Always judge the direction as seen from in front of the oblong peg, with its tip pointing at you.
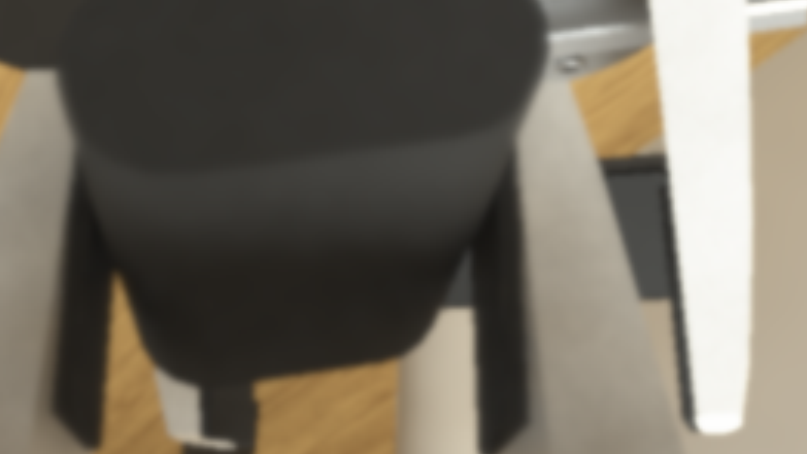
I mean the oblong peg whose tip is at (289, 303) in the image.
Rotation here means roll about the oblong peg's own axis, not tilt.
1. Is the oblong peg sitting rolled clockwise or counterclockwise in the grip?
clockwise
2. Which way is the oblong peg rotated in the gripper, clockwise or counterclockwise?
clockwise
